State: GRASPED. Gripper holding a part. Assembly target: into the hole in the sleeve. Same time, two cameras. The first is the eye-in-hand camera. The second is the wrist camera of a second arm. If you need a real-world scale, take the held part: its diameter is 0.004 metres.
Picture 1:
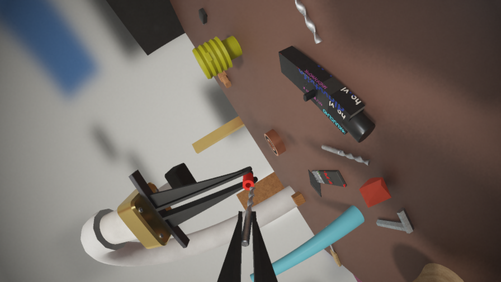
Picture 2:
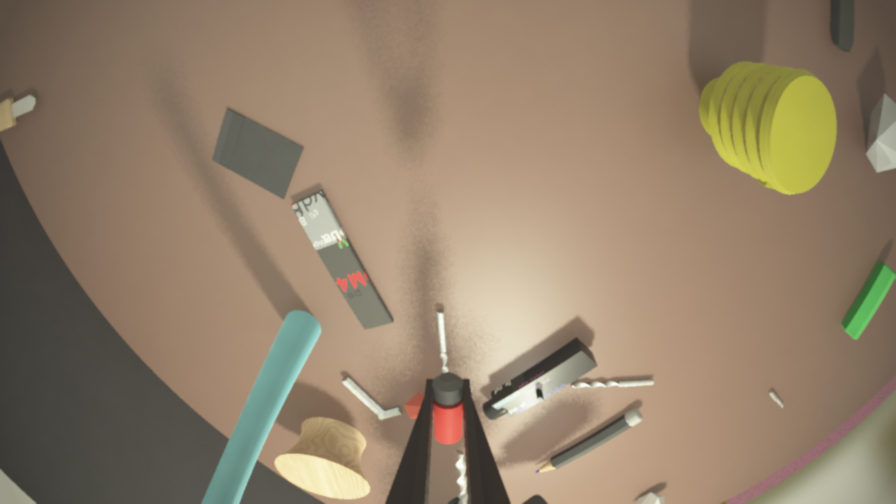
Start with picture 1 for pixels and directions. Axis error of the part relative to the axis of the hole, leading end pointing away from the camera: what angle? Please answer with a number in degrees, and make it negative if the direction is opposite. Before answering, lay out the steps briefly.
If it were straight, the part would be seen about 29° from end-on
It's seen about 28° from end-on
Its tail end leans 29 - 28 = 1° closer to the camera, so its leading end points farther from the camera
Answer: 1
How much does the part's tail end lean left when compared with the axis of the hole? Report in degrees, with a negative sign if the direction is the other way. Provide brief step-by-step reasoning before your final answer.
Leading end at (252, 187)
50 mm back along its center line: (246, 234)
If it were straight, that would be at (255, 236)
The difference has a component of 9.0 px left
At about 2.09 px/mm, that's 9.0 / 2.09 = 4.3 mm
Its tail end leans asin(4.3 / 50) = 5° that way, so its leading end points right
Answer: 5
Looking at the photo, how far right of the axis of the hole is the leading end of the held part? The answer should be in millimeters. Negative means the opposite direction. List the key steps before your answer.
Leading end at (252, 187), hole at (248, 185)
Gap along the axis ≈ 15.7 mm
Pushed straight in, it lands at (252, 178)
Its miss has a component of 4.1 px right
Scale that way ≈ 1.3 px/mm
Offset = 4.1 / 1.3 = 3.2 mm
Answer: 3.2
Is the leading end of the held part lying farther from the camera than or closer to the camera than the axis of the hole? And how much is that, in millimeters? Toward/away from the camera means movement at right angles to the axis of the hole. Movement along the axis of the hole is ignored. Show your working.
Picture 1: leading end at (252, 187), hole at (248, 185)
Picture 2: leading end at (459, 452), hole at (448, 434)
Let g be the gap along the axis, d the offset away from picture 1's camera, and s the offset to the right in picture 1
s ≈ 3.2 mm
In picture 1 it looks 1.8 mm out along the axis: 0.47 g + 0.88 d - 0.02 s = 1.8
In picture 2 it looks 6.9 mm out along the axis: 0.69 g + 0.31 d - 0.65 s = 6.9
Solving: g = 15.9 mm, d = -6.4 mm
Answer: closer, 6.4 mm
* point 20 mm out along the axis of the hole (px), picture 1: (248, 198)
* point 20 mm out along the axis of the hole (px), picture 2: (448, 470)
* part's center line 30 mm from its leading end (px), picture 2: (462, 500)
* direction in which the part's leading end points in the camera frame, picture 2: [-0.06, -0.97, -0.24]
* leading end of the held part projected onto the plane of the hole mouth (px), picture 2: (460, 422)
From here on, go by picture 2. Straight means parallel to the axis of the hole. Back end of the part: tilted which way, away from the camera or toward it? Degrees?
Toward the camera, 4°
